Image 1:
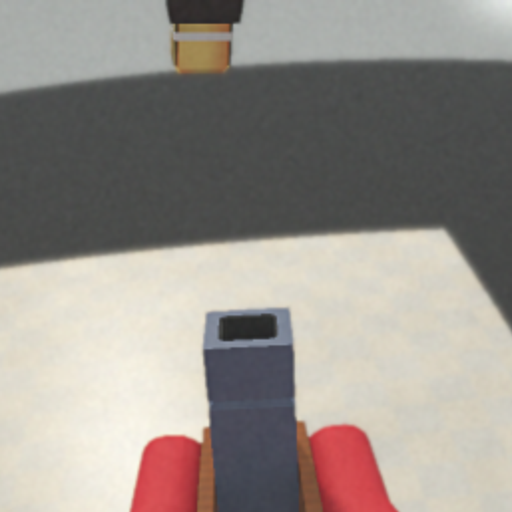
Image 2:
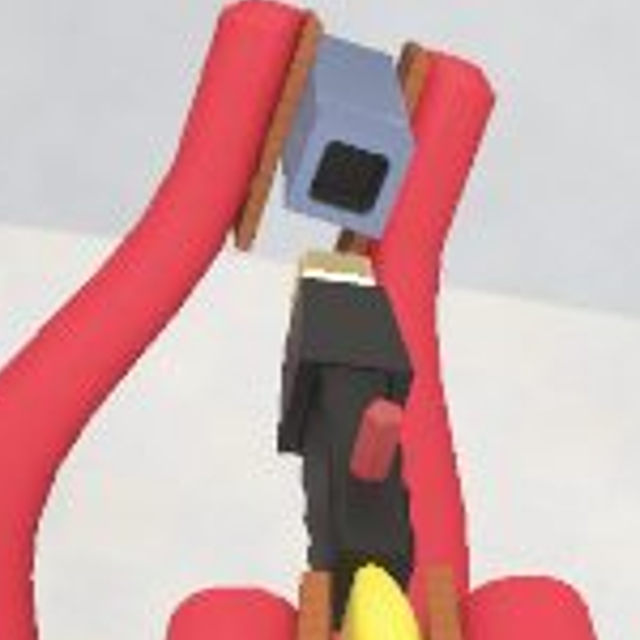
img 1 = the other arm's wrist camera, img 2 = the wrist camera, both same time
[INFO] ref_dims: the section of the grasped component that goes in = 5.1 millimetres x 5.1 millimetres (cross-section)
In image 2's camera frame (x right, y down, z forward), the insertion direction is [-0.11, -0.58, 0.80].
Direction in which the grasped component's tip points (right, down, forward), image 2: [-0.13, -0.75, 0.65]
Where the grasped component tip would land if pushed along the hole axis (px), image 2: (319,158)
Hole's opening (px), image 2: (349,178)

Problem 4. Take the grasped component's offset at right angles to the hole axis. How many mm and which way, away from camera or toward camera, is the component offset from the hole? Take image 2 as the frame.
2.2 mm toward the camera.

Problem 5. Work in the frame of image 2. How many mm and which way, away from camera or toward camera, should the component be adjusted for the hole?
2.2 mm away from the camera.
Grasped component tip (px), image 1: (199,65)
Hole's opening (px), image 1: (247,327)

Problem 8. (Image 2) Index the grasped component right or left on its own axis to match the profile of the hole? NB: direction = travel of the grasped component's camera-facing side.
Right
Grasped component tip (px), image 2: (329,276)

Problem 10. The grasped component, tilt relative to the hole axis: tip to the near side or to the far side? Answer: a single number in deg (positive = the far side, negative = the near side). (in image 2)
-13

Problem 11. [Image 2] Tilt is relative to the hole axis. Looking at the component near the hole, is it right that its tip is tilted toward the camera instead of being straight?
Yes
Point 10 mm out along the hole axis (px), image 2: (354,219)
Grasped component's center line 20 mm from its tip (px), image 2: (349,457)
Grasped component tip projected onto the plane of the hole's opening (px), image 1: (217,324)

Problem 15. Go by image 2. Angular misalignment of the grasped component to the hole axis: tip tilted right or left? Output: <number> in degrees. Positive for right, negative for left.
0

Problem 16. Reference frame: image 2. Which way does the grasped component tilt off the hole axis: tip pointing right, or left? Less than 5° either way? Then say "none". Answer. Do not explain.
none
